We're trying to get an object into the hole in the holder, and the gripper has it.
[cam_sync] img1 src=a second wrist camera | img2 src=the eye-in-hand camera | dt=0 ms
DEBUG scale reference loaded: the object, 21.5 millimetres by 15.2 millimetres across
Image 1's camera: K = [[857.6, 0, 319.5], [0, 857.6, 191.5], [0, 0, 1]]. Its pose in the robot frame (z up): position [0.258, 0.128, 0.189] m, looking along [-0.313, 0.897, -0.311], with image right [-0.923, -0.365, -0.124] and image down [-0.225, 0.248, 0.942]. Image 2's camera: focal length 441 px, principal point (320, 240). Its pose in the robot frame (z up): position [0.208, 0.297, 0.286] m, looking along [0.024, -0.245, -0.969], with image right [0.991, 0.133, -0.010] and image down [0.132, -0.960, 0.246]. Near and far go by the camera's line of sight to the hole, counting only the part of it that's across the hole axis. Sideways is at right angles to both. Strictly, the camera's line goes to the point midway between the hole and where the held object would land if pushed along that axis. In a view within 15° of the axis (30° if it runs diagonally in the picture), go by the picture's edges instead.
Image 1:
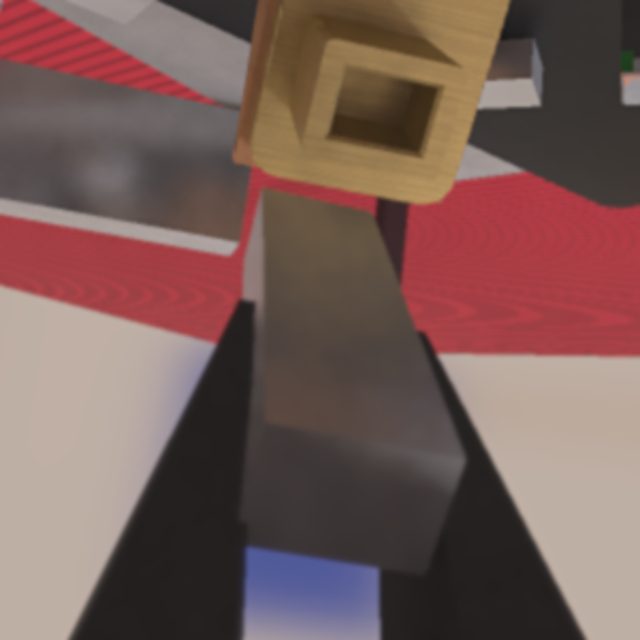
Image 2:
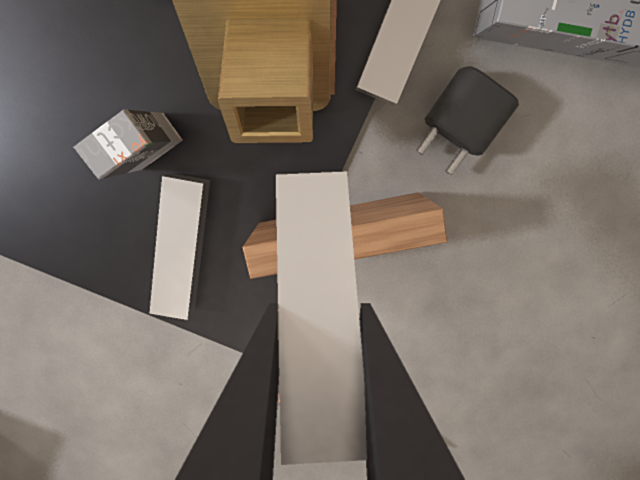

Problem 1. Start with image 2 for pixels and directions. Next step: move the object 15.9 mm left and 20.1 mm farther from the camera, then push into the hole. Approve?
Not yet. Swing the object's tail end 3° left, pivoting on its leading end. Then make that move, and push it straight in.

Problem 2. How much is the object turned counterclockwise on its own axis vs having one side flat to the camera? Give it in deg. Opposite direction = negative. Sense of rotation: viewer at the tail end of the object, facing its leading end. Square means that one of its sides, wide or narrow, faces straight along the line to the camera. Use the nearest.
0
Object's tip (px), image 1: (307, 236)
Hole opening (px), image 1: (384, 112)
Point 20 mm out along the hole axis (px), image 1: (401, 136)
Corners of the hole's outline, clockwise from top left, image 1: (346, 67), (439, 88), (420, 154), (329, 135)
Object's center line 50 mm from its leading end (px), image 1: (327, 366)
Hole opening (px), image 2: (268, 121)
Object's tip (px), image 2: (311, 185)
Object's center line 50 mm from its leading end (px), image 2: (319, 344)
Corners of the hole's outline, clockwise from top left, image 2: (235, 108), (295, 107), (298, 133), (243, 134)
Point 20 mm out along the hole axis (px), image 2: (266, 165)
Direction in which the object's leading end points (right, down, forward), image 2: [-0.05, -0.93, 0.36]
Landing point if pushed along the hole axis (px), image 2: (312, 88)
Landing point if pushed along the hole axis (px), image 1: (291, 171)
